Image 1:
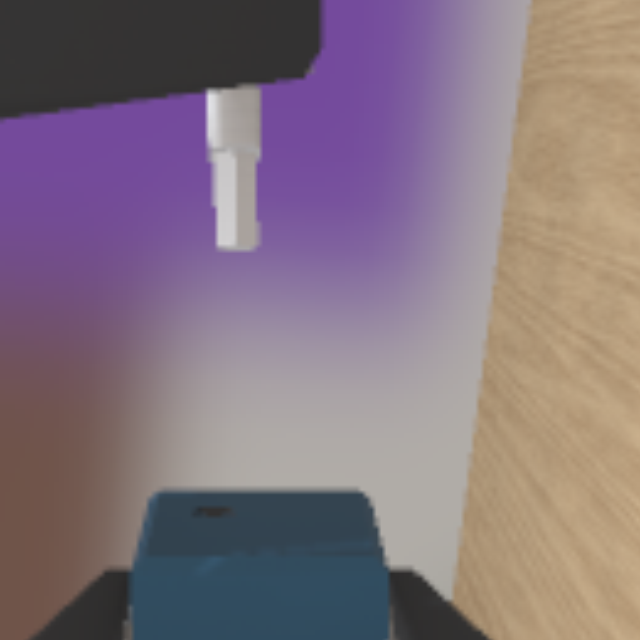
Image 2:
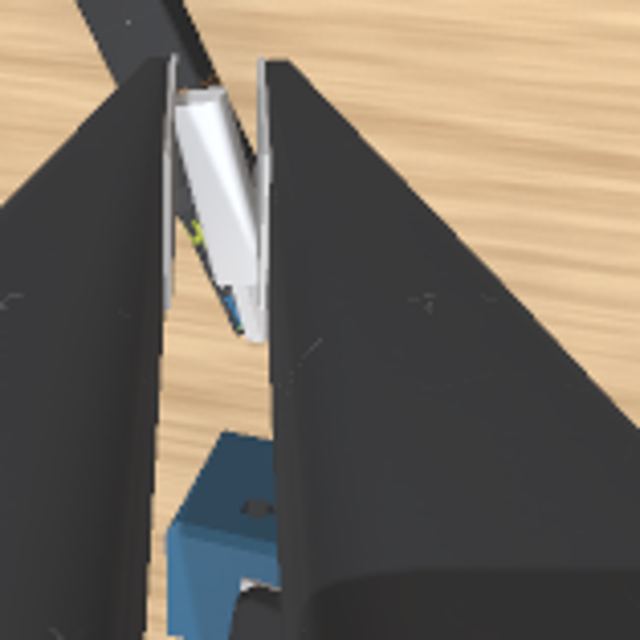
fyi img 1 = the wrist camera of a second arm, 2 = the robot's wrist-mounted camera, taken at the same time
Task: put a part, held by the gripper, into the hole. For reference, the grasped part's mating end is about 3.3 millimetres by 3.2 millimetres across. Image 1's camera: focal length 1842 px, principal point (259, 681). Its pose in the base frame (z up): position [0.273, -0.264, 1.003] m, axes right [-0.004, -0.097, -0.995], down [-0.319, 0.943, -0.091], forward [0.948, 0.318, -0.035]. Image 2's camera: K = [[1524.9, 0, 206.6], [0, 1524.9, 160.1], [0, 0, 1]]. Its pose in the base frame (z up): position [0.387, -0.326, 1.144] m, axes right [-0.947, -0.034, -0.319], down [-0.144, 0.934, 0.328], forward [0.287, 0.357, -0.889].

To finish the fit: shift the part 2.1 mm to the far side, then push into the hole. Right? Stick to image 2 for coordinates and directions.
No. That move goes the wrong way. Swing the part's rear end 14° right and 3° to the near side, pivoting on its leading end. Move the part 2.1 mm to the near side. Then push it straight in.
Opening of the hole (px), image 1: (214, 511)
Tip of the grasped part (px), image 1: (237, 247)
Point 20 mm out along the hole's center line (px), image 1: (212, 269)
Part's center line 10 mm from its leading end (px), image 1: (234, 121)
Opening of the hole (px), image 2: (257, 508)
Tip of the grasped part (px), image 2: (261, 335)
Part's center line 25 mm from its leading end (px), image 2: (204, 124)
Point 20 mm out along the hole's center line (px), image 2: (260, 358)
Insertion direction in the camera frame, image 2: [0.00, 0.90, 0.44]
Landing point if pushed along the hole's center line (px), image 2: (258, 496)
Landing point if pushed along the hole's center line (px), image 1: (238, 509)
